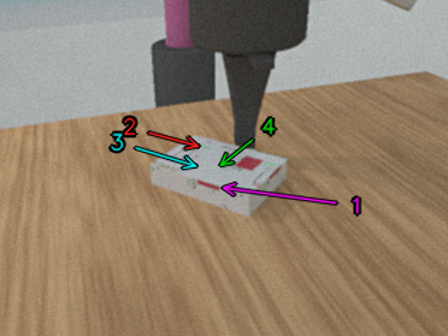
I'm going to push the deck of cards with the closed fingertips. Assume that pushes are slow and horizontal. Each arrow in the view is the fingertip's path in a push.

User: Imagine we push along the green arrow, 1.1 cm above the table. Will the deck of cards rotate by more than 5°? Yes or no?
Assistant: No
